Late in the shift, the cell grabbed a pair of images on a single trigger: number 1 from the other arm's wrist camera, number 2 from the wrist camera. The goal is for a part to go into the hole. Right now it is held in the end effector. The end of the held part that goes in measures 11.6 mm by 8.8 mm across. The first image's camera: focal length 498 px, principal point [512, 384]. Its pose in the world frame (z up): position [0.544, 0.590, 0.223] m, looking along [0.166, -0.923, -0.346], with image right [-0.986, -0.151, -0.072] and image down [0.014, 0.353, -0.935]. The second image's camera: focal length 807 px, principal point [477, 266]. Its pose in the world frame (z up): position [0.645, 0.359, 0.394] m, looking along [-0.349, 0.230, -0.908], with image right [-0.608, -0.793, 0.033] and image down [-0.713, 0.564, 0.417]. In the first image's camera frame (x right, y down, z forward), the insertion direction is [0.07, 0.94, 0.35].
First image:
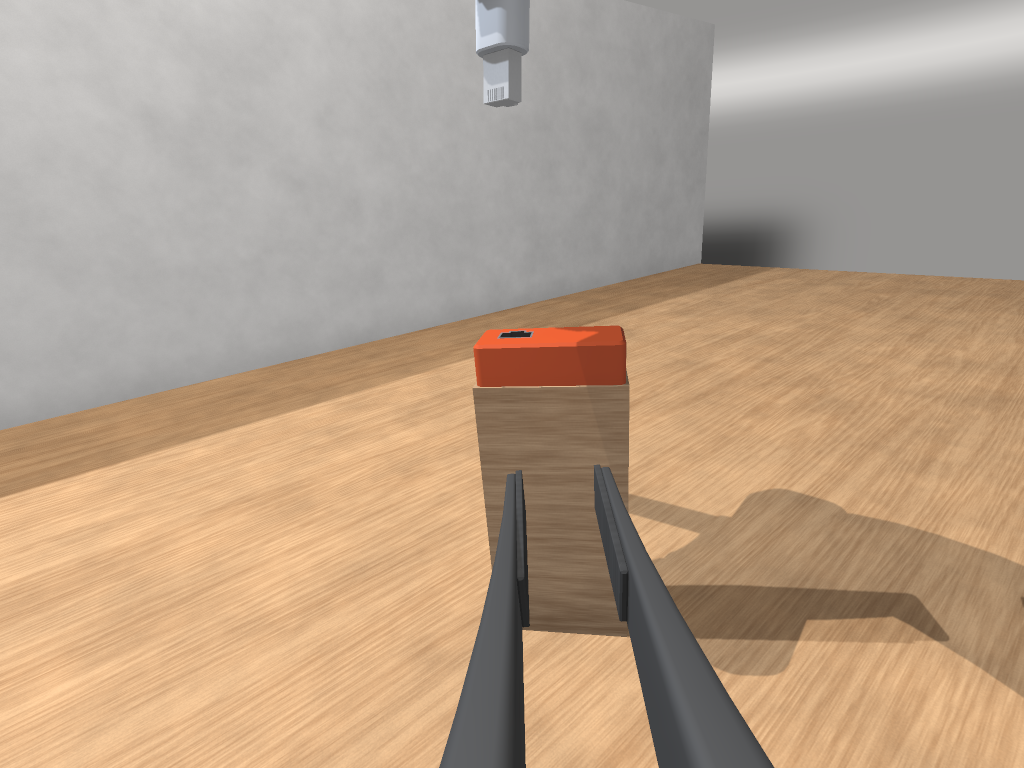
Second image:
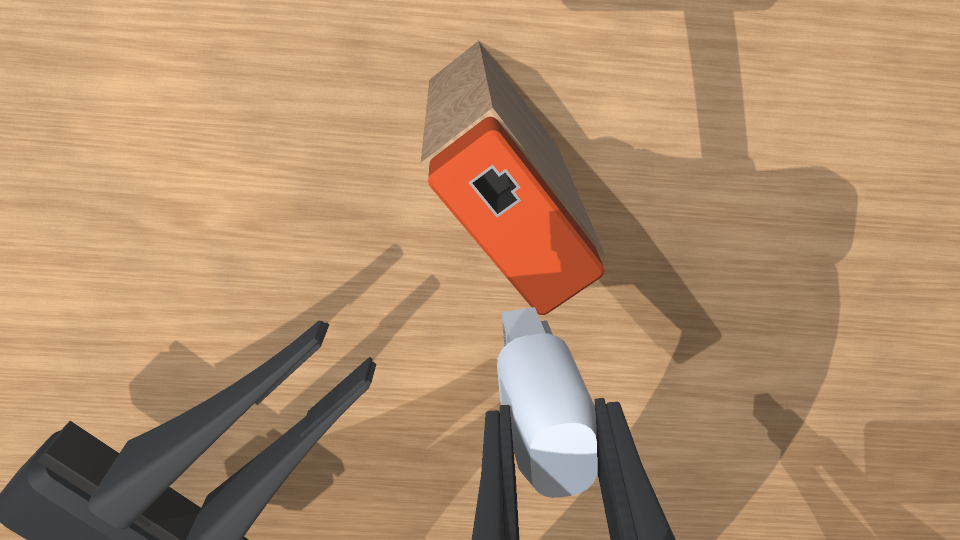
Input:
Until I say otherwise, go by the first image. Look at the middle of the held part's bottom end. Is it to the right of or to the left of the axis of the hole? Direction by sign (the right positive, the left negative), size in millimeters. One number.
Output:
1
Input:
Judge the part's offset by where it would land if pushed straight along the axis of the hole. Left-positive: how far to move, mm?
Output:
1 mm
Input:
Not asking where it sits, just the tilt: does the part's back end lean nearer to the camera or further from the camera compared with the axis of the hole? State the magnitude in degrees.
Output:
Further, 3°
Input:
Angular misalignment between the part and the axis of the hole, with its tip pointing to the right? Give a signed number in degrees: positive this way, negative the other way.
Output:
-4
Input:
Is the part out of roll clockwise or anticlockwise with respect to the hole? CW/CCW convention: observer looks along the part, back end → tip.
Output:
Clockwise
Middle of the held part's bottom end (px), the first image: [502, 103]
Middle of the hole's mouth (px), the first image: [515, 335]
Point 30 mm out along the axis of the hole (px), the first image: [510, 259]
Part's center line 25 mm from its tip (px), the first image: [502, 18]
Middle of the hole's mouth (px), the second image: [494, 191]
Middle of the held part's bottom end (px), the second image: [519, 334]
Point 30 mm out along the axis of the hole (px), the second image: [500, 230]
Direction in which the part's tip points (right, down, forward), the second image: [-0.13, -0.43, 0.90]
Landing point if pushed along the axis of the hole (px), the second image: [497, 194]
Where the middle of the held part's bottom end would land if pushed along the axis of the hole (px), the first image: [518, 334]
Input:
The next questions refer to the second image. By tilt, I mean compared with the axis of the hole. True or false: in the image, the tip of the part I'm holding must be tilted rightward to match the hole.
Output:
True
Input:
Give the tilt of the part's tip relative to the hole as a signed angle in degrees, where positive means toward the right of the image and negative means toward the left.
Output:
-5°
